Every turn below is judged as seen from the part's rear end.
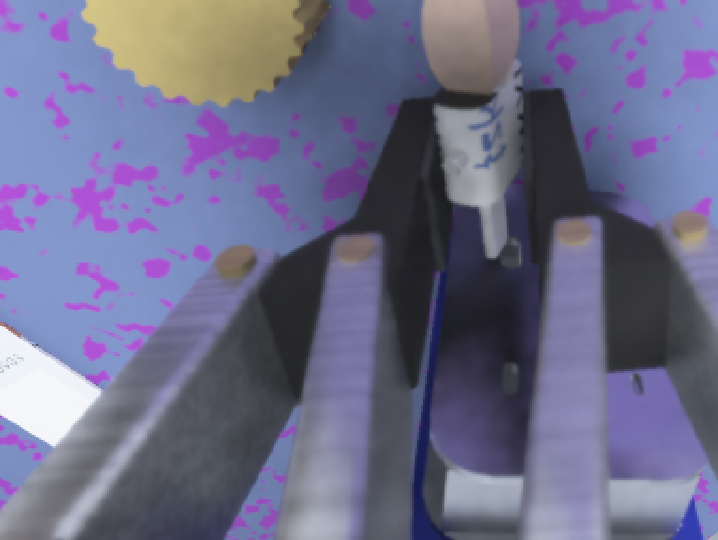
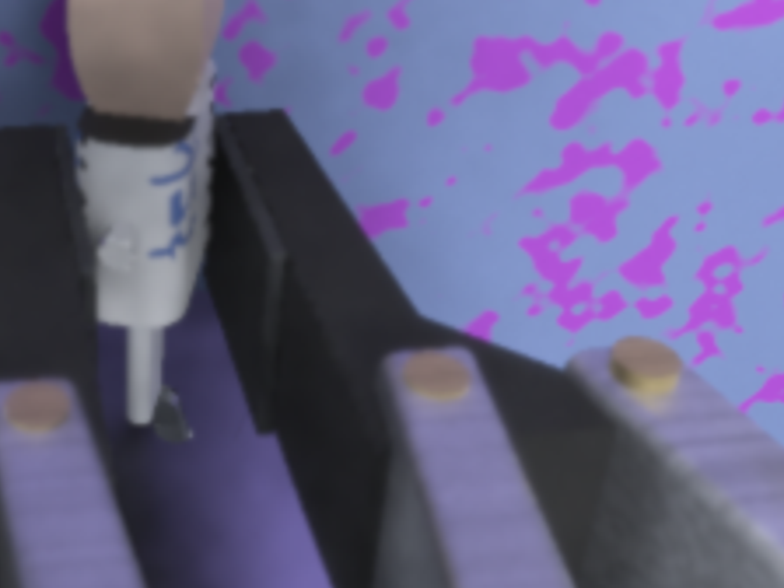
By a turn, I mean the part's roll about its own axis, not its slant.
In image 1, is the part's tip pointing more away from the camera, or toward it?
away
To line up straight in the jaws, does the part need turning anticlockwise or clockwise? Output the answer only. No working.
anticlockwise
